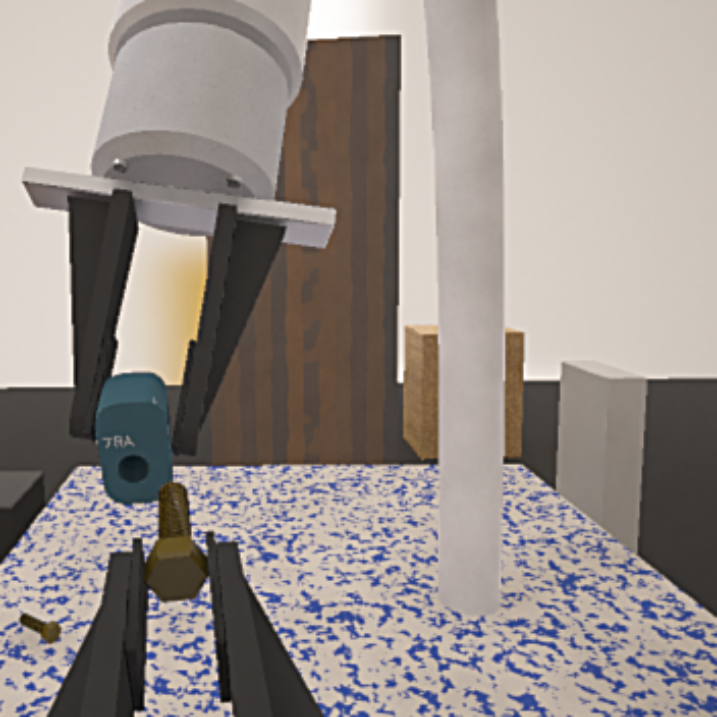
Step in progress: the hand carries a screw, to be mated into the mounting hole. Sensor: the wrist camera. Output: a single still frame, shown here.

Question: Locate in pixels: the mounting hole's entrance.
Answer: (133, 470)
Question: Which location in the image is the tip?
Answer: (173, 494)
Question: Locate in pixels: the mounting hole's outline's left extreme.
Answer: (117, 470)
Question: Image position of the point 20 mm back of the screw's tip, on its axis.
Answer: (174, 541)
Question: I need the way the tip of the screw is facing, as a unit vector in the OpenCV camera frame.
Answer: [-0.07, -0.30, 0.95]
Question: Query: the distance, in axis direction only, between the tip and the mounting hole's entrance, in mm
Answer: 8.4
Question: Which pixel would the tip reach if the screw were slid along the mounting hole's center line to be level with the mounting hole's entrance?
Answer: (172, 476)
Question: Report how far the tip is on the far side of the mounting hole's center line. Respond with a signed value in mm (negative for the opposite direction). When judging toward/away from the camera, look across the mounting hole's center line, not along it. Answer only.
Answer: +1.8
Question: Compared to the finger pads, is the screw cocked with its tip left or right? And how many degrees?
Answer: 1° left
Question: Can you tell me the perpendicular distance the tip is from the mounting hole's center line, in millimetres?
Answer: 10.8
